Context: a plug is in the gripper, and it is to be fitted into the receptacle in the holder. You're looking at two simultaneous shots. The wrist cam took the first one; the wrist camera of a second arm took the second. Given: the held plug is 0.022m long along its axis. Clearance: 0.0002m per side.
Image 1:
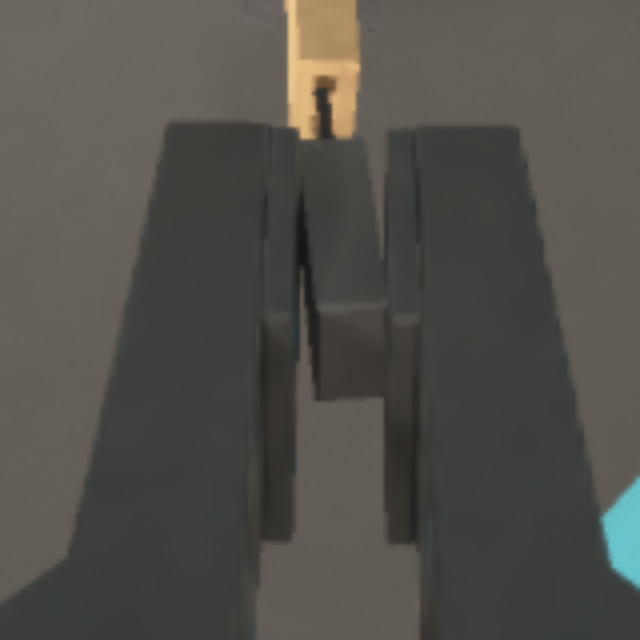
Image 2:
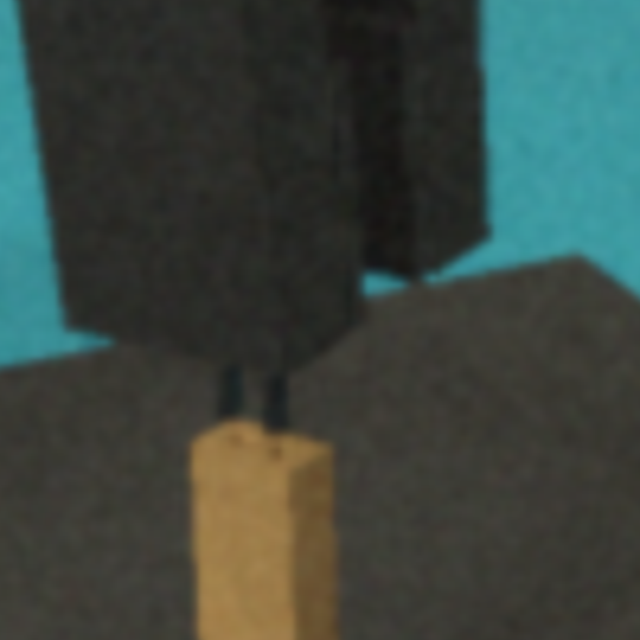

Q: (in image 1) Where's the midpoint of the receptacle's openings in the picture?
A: (324, 106)

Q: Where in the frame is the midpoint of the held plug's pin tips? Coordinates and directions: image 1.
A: (321, 112)

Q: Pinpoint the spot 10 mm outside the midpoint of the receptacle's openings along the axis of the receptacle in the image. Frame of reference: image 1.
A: (329, 204)

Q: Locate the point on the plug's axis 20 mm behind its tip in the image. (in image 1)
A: (349, 335)

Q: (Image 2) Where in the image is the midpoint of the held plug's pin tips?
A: (252, 426)

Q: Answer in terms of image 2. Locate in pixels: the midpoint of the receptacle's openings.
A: (261, 444)

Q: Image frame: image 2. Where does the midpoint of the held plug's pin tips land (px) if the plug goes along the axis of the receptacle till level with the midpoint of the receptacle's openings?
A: (252, 444)

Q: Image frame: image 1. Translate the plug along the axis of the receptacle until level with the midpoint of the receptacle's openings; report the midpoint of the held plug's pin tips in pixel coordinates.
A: (320, 100)

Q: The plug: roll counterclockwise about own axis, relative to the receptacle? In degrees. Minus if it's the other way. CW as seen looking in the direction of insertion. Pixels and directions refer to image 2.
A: 4

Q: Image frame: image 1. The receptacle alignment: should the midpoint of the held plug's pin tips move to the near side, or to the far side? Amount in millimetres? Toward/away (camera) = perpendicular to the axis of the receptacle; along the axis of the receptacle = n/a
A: Far side, 1 mm
